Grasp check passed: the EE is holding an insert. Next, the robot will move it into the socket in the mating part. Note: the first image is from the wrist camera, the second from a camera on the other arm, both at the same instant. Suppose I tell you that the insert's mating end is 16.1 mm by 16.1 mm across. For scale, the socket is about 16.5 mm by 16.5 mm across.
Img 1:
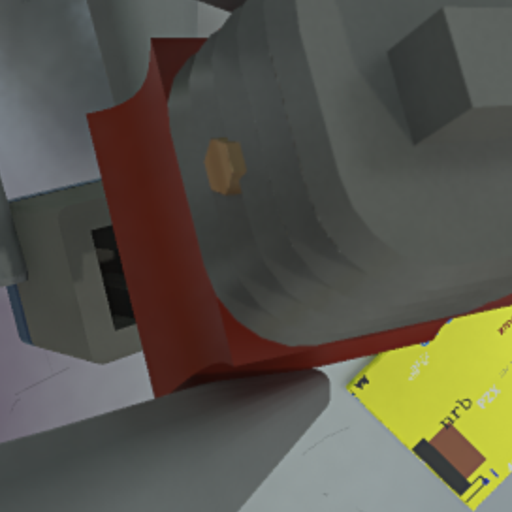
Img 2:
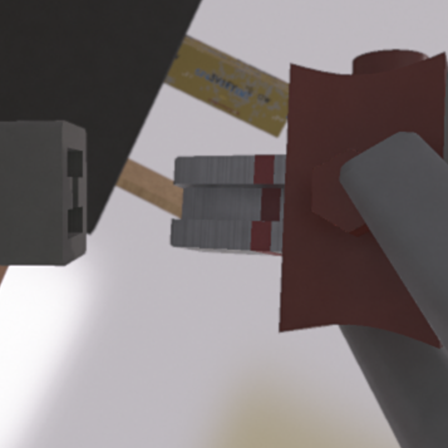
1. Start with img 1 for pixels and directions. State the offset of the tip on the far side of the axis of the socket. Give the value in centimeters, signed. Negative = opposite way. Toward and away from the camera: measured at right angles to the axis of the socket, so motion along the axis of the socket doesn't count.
-0.24

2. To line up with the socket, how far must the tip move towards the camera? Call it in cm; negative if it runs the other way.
-0.24

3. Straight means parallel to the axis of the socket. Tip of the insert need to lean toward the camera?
Yes

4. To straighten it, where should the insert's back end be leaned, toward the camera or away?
It should be leaned away from the camera.

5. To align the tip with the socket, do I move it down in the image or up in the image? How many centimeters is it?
0.11 cm up

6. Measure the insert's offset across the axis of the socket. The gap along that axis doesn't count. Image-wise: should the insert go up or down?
Up

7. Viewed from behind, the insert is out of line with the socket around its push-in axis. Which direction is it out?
Clockwise

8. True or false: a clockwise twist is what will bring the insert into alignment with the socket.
False

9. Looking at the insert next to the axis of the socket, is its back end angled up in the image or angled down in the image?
up

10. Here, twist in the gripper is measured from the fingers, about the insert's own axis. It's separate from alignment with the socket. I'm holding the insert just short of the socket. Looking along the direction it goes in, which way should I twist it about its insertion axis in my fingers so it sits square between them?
Clockwise

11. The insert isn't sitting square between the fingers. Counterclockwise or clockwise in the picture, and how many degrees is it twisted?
Counterclockwise, 8°

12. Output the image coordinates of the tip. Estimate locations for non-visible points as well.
(203, 281)

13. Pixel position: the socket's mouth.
(150, 266)

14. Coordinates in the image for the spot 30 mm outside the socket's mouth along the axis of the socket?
(250, 279)

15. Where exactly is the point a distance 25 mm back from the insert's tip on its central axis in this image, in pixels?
(280, 230)

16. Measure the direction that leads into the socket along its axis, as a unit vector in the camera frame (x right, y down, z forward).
[-0.70, -0.04, 0.71]

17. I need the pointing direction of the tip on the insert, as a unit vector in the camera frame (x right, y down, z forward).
[-0.60, 0.30, 0.74]

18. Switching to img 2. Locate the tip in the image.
(188, 206)

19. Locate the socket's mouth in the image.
(75, 192)

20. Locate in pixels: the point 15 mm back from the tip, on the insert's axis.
(267, 207)

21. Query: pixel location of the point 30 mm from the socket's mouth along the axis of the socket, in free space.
(235, 192)

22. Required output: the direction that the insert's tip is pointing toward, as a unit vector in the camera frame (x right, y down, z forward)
[-0.88, -0.01, 0.47]

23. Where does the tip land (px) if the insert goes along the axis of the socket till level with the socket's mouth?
(75, 206)

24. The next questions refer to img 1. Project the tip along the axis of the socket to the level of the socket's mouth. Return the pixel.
(135, 271)

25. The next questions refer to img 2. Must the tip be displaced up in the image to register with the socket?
yes

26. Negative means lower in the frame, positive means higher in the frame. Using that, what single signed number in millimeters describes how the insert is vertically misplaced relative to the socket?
-2.6 mm
